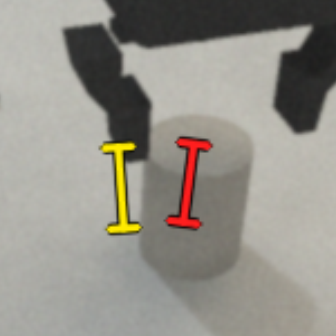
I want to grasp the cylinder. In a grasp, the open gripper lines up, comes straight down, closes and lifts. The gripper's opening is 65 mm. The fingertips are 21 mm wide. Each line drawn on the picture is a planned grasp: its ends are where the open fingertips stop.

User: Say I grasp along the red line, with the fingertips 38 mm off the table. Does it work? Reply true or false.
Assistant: true
